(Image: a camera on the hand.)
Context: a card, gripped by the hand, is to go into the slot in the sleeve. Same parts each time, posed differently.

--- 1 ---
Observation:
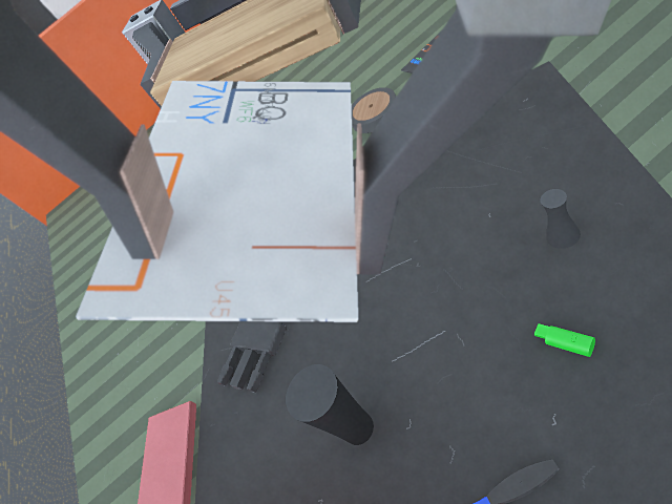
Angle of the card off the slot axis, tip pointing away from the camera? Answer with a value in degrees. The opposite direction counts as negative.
0

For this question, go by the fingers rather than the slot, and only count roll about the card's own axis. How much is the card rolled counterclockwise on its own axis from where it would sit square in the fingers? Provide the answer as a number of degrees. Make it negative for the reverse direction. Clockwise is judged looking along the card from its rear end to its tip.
-1

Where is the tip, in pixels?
(261, 82)

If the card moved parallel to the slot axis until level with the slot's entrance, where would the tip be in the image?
(264, 65)

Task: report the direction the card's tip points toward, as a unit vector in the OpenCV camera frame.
[0.00, -0.75, 0.66]

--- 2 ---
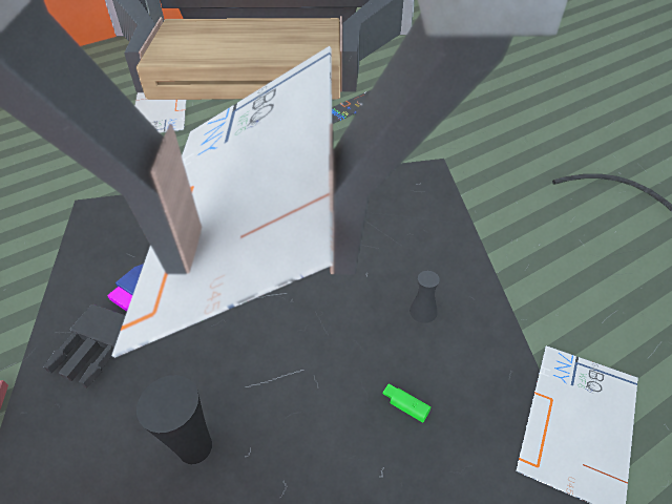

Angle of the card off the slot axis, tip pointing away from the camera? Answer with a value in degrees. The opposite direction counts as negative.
+1

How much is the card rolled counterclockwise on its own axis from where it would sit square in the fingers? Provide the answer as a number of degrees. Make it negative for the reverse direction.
+31

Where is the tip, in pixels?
(256, 92)

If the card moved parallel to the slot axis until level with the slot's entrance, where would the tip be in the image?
(259, 78)

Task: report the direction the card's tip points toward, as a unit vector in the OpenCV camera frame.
[-0.01, -0.71, 0.70]

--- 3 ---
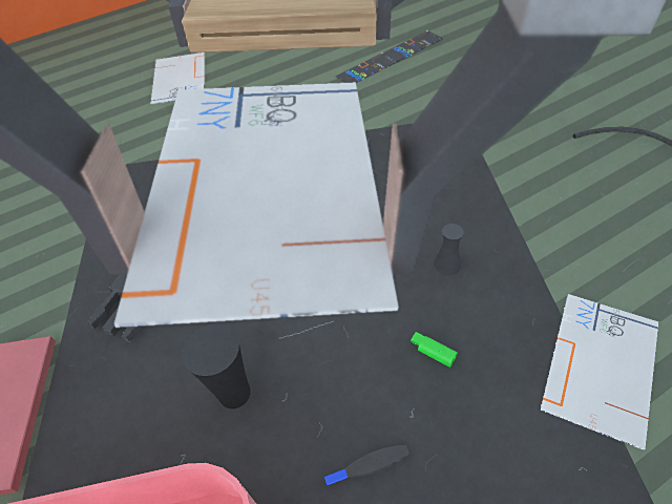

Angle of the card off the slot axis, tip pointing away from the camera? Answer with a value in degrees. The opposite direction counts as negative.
+3

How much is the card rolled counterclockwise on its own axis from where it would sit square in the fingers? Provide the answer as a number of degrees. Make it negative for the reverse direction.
0

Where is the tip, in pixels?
(267, 87)

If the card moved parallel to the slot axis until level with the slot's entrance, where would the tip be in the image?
(275, 41)

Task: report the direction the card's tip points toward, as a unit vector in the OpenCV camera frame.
[-0.07, -0.73, 0.68]

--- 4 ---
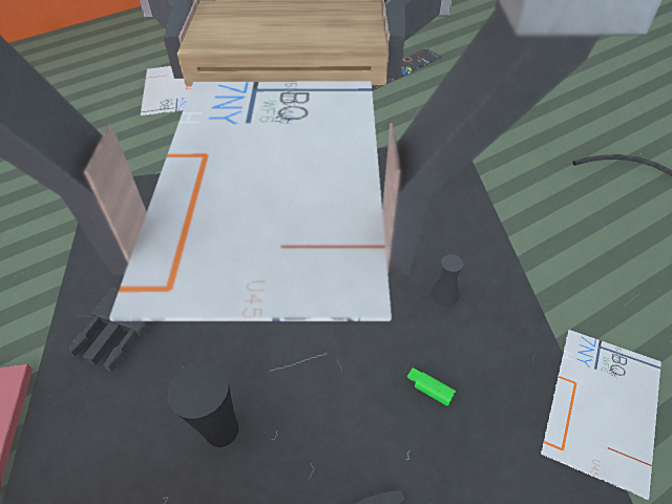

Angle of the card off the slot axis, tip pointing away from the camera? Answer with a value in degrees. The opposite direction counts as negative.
0

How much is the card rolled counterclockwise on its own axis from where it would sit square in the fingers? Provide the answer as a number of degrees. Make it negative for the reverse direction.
0

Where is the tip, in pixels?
(282, 82)

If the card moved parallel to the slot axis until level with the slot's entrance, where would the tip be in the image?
(284, 69)

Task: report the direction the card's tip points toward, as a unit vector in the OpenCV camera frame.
[0.00, -0.75, 0.66]

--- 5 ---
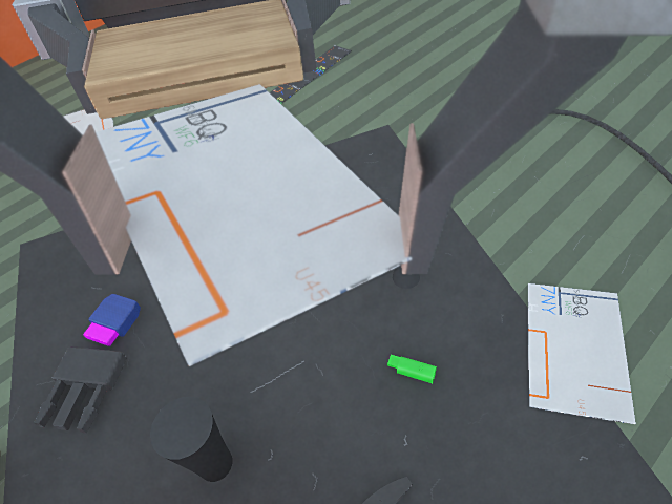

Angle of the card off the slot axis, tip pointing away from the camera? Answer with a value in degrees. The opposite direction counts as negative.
+5

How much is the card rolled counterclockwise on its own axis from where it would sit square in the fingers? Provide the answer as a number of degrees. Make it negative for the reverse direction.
+1

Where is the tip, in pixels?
(177, 109)

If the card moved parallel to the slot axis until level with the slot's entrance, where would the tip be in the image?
(177, 93)

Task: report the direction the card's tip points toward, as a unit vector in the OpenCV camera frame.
[-0.51, -0.60, 0.61]
